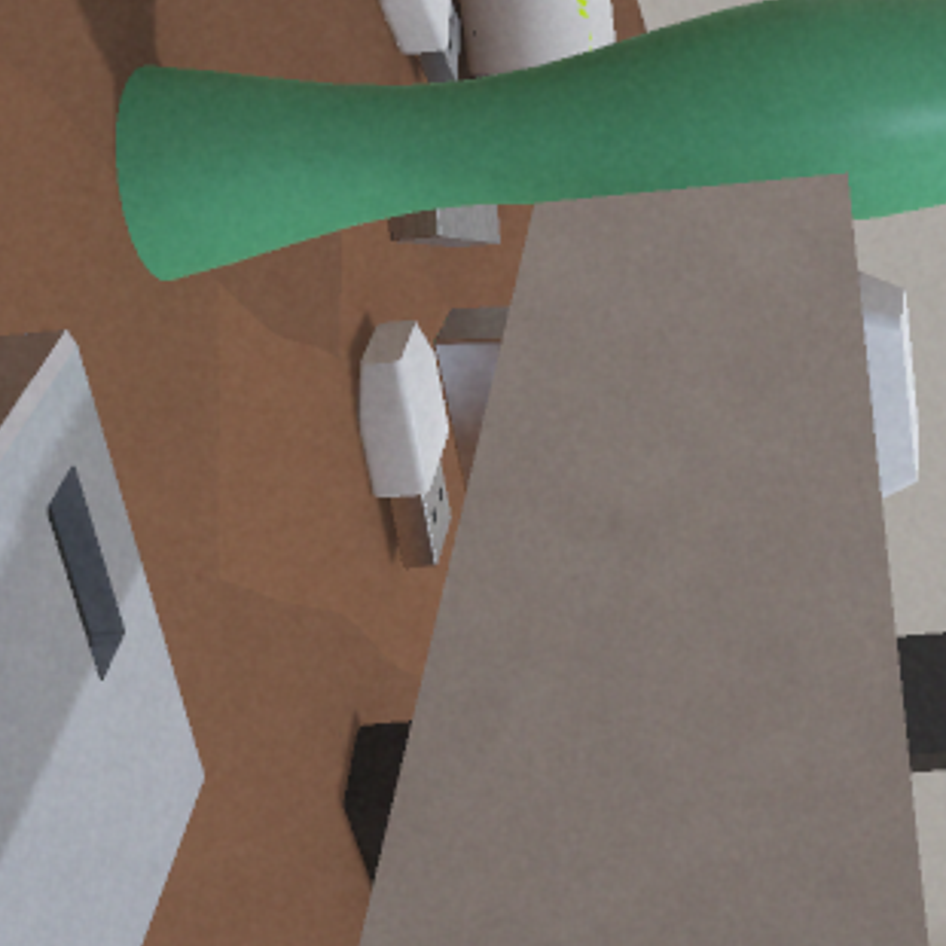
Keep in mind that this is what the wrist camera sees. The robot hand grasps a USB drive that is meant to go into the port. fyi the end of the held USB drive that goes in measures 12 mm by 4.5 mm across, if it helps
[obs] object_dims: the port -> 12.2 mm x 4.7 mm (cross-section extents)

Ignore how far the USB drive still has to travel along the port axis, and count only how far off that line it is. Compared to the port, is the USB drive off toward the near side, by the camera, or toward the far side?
Toward the far side, 14.7 mm.
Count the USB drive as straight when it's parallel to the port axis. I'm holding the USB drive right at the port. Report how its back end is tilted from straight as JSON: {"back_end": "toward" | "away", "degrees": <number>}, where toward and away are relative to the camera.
{"back_end": "toward", "degrees": 5}
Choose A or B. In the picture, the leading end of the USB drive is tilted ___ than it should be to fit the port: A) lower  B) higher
B
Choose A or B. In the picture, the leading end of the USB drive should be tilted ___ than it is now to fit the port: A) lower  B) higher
A
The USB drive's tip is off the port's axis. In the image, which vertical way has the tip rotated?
Up
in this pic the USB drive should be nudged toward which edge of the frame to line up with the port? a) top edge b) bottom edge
b
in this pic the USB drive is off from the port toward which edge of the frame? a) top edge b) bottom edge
a
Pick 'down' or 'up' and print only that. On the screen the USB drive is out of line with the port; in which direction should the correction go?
down
